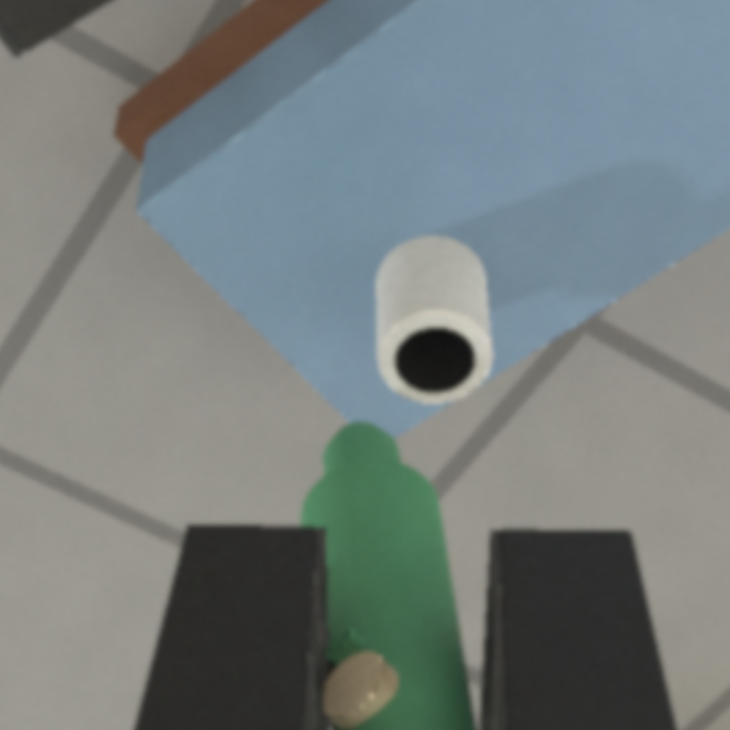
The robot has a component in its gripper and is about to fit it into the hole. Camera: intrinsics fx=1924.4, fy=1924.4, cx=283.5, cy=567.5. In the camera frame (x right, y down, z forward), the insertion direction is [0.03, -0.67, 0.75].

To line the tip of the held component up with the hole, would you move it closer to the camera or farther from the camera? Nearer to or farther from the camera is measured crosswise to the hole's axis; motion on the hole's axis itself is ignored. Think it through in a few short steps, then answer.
Leading end at (358, 440), hole at (435, 360)
Gap along the axis ≈ 0.9 mm
Pushed straight in, it lands at (358, 433)
Its miss has a component of 70.1 px farther from the camera
Scale that way ≈ 9.48 px/mm
Offset = 70.1 / 9.48 = 7.4 mm
=> Closer
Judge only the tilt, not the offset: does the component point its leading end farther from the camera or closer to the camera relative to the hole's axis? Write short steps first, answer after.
If it were straight, the component would be seen about 38° from end-on
It's seen about 36° from end-on
Its back end leans 38 - 36 = 2° closer to the camera, so its leading end points farther from the camera
=> Farther
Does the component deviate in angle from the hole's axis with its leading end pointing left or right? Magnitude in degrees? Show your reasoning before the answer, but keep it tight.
Leading end at (358, 440)
30 mm back along its center line: (395, 674)
If it were straight, that would be at (359, 689)
The difference has a component of 36.2 px right
At about 13.53 px/mm, that's 36.2 / 13.53 = 2.7 mm
Its back end leans asin(2.7 / 30) = 5° that way, so its leading end points left
=> 5° left
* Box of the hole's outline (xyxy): [393, 326, 476, 393]
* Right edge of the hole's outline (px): (476, 358)
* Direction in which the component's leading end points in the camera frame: [-0.06, -0.63, 0.77]
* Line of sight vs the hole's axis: 36°
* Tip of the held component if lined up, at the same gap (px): (435, 367)
